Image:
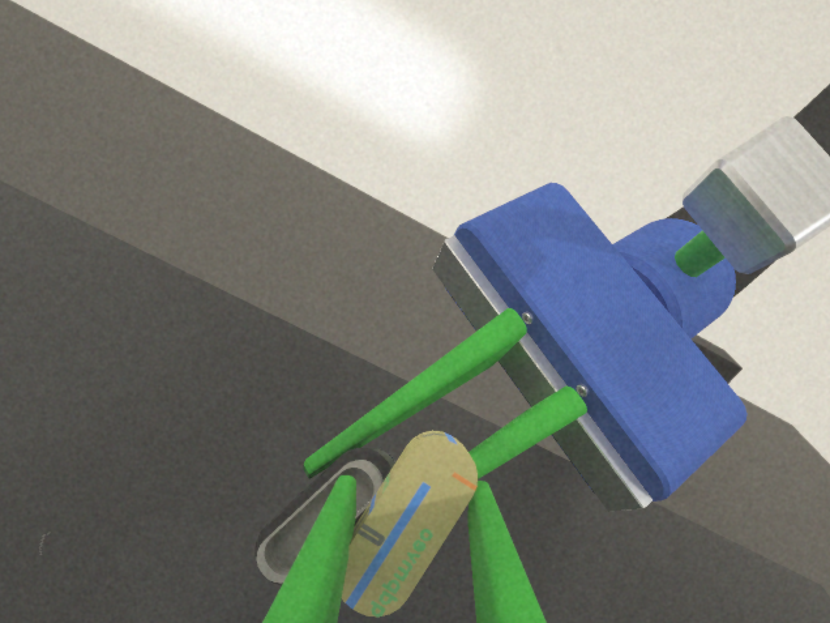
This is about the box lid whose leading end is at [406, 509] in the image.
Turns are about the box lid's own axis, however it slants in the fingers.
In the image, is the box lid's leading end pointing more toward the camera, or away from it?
away
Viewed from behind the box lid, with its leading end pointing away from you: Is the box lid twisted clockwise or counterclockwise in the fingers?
clockwise
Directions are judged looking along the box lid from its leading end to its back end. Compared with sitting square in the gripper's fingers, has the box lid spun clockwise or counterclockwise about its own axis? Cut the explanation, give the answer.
counterclockwise
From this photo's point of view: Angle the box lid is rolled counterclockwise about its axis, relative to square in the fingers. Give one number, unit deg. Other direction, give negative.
-30.5
